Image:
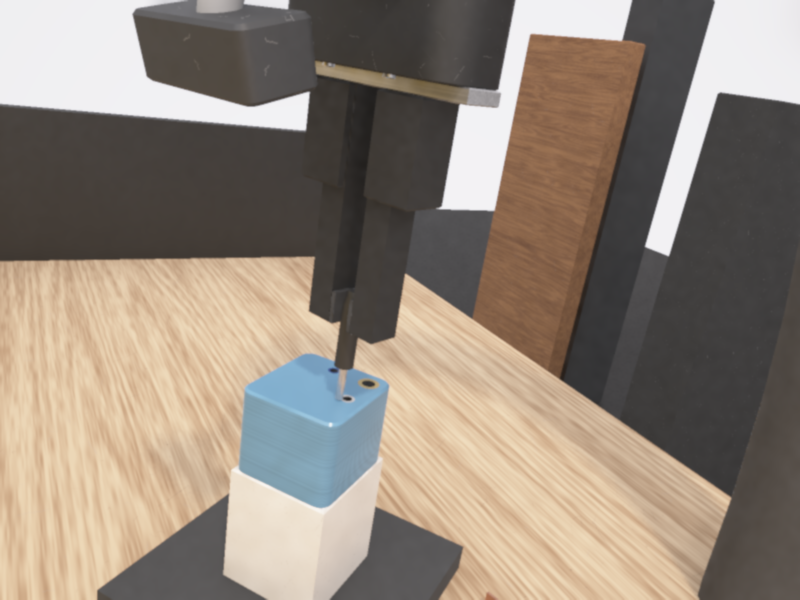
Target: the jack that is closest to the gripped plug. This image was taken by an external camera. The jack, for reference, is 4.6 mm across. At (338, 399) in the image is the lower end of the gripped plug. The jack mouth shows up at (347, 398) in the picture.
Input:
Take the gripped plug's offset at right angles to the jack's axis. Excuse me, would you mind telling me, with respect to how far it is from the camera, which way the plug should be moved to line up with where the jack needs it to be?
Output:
Farther from the camera
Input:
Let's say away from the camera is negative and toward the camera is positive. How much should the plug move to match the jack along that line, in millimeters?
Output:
-2.4 mm
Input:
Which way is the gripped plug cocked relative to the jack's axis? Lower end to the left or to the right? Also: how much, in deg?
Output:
1° left
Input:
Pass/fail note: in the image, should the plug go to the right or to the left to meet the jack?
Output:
To the right
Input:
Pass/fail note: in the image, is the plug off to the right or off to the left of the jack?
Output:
Off to the left
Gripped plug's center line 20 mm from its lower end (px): (344, 361)
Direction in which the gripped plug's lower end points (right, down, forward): [-0.16, 0.93, 0.34]
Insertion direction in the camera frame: [-0.15, 0.93, 0.34]
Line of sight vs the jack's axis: 61°
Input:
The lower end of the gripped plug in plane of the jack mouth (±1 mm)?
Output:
Yes
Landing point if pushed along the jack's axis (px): (338, 400)
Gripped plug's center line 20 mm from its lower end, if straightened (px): (343, 361)
